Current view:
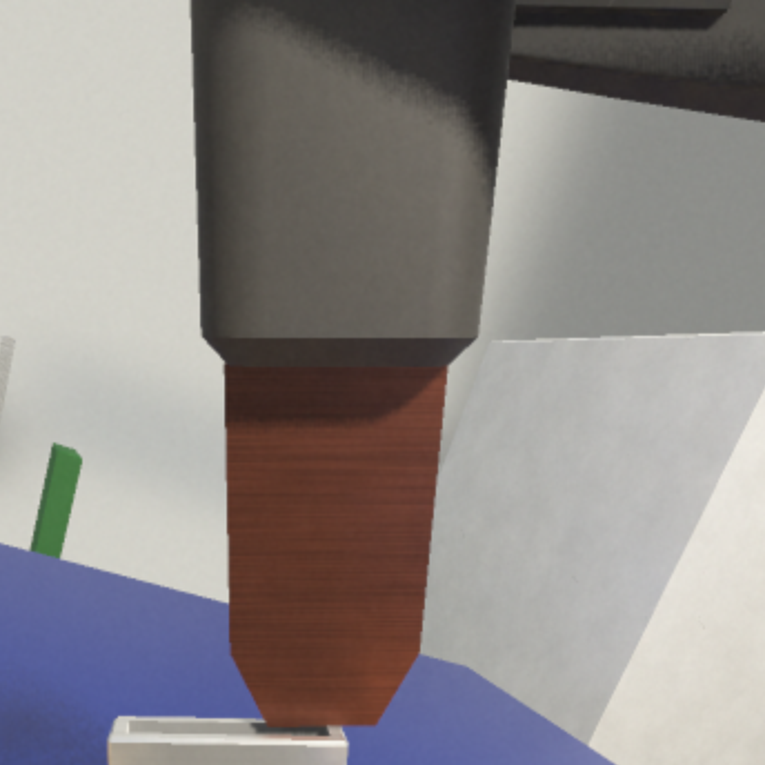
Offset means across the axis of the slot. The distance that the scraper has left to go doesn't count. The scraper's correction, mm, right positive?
-9 mm
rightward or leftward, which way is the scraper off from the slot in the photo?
rightward
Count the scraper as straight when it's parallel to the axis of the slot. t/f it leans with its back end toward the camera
true
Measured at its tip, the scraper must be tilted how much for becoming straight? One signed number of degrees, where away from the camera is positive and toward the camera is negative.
-6°
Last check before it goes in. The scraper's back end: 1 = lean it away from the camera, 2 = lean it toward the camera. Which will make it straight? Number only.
1
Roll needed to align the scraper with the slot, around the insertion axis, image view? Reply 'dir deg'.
ccw 2
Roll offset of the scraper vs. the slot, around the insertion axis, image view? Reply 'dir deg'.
cw 2
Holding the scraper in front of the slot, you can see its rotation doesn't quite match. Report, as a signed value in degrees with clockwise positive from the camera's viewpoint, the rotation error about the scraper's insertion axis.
+2 degrees
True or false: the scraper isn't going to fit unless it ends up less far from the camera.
True
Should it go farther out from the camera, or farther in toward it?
Farther in toward the camera, 1 mm.
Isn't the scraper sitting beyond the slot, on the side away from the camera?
Yes
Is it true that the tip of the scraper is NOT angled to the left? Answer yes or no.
yes
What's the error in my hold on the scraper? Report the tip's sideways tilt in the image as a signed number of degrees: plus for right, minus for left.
2°
